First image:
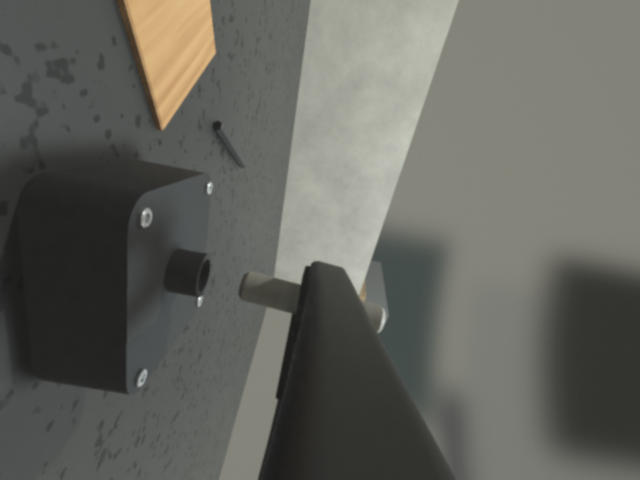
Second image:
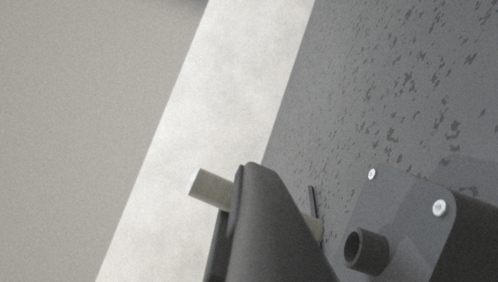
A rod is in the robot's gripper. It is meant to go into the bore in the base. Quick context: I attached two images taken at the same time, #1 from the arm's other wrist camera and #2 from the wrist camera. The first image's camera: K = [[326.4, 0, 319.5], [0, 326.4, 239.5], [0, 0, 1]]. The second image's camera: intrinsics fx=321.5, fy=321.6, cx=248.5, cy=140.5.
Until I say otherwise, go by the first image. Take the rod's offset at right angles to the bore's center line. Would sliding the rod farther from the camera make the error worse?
No
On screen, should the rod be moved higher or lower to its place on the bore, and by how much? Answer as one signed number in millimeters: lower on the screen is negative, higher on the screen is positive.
+1 mm
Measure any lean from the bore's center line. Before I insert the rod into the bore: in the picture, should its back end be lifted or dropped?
Lifted
